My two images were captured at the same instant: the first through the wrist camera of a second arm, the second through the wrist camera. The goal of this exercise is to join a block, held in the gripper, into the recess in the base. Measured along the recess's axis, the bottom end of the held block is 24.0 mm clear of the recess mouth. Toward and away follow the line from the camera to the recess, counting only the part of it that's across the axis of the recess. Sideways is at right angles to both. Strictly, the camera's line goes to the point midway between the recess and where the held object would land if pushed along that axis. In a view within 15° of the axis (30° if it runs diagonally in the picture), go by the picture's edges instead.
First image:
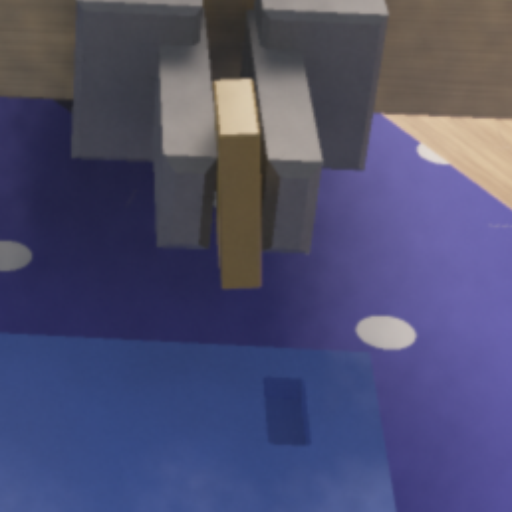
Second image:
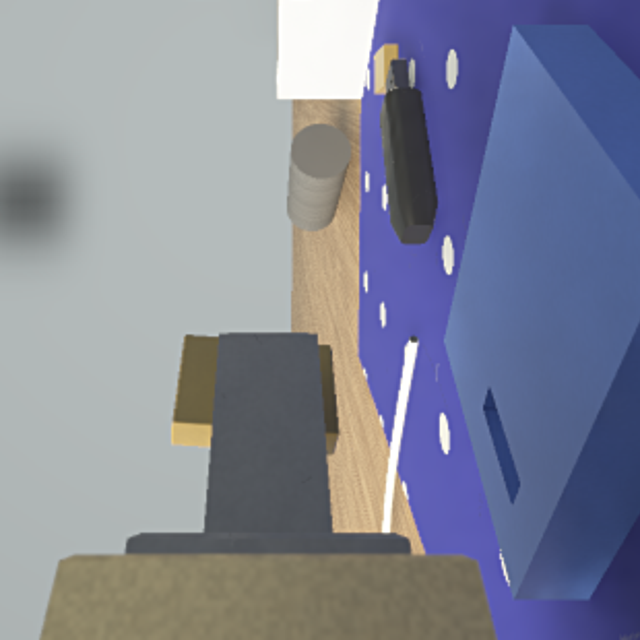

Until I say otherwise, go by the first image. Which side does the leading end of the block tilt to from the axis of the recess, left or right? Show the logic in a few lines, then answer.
Leading end at (238, 258)
20 mm back along its center line: (236, 113)
If it were straight, that would be at (253, 112)
The difference has a component of 17.4 px left
At about 8.58 px/mm, that's 17.4 / 8.58 = 2.0 mm
Its tail end leans asin(2.0 / 20) = 6° that way, so its leading end points right
=> right
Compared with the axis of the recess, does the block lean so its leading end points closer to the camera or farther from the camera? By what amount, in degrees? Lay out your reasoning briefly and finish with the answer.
If it were straight, the block would be seen about 59° from end-on
It's seen about 58° from end-on
Its tail end leans 59 - 58 = 1° closer to the camera, so its leading end points farther from the camera
=> farther, 1°
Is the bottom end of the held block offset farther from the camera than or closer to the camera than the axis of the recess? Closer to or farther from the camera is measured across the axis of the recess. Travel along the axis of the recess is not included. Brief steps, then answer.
The first image: leading end at (238, 258), recess at (286, 410)
The second image: leading end at (332, 397), recess at (500, 442)
Let g be the gap along the axis, d the offset away from the first image's camera, and s the offset to the right in the first image
s ≈ -8.5 mm
In the first image it looks 17.9 mm out along the axis: 0.81 g + 0.59 d + 0.01 s = 17.9
In the second image it looks -5.6 mm across the axis (down is positive): 0.9 d + 0.43 s = -5.6
Solving: g = 23.8 mm, d = -2.2 mm
=> closer
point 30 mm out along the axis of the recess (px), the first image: (313, 215)
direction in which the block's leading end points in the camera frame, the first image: [0.05, 0.78, 0.62]
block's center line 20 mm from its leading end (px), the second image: (184, 387)
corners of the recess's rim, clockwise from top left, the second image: (489, 384), (521, 484), (512, 507), (482, 408)
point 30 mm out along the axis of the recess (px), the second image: (287, 442)
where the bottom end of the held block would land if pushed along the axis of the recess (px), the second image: (510, 397)
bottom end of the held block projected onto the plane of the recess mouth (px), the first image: (221, 412)
